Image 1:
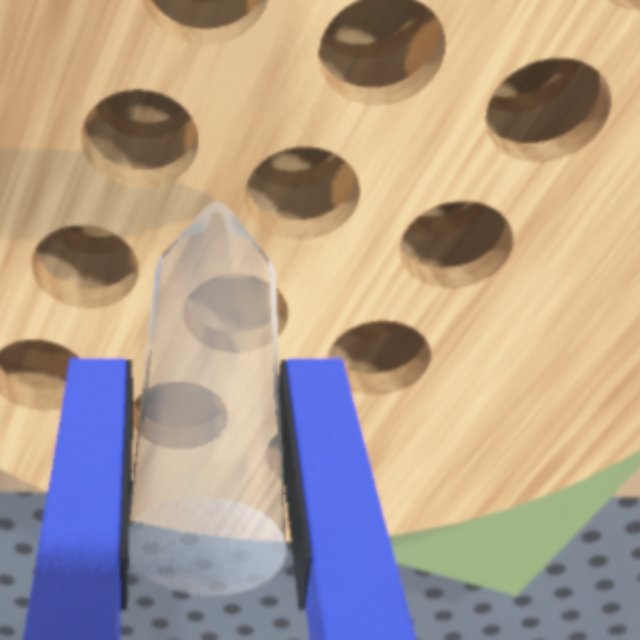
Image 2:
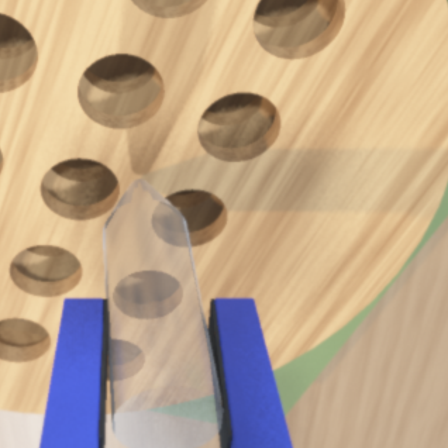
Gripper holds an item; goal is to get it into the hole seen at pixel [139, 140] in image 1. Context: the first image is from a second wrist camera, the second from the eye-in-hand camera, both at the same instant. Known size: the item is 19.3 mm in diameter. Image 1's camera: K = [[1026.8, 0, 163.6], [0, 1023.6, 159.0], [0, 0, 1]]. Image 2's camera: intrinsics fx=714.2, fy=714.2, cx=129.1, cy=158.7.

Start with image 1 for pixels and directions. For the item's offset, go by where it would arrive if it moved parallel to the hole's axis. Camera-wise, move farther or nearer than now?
Nearer
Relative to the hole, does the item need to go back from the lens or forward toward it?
Forward toward the lens, 12.7 mm.
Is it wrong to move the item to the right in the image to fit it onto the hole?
Yes
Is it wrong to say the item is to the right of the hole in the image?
No
